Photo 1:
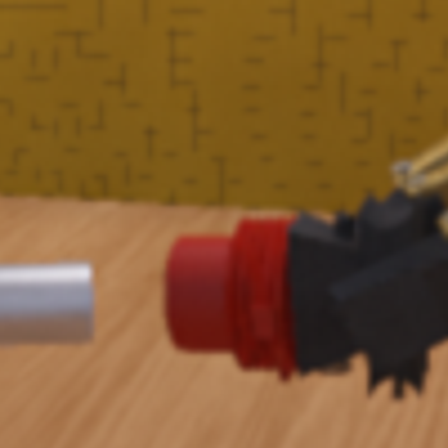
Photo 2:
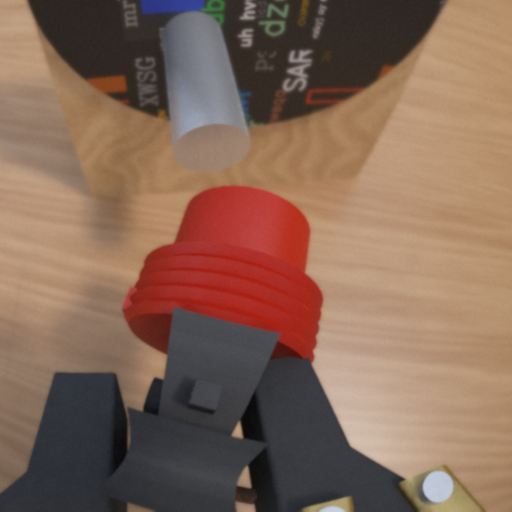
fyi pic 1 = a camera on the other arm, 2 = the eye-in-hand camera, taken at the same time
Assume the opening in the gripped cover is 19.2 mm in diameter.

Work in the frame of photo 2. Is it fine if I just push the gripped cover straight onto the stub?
Not yet. Tilt the gripped cover's rear end 19.6° right and 9.1° to the far side, pivoting on its leading end. Shift the gripped cover 4.6 mm left and 1.2 mm to the near side. Then push it straight on.
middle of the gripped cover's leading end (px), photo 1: (182, 294)
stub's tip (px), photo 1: (92, 302)
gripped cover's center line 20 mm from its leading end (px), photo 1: (268, 294)
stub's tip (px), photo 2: (212, 149)
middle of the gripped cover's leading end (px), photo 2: (247, 226)
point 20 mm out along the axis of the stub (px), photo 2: (224, 227)
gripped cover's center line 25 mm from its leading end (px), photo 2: (217, 341)
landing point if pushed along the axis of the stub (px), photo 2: (232, 149)
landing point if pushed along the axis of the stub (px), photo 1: (92, 297)
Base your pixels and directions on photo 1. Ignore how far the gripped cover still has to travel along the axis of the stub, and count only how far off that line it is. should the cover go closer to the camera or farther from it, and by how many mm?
closer to the camera, 4.6 mm
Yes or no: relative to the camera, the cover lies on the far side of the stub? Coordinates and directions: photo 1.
Yes
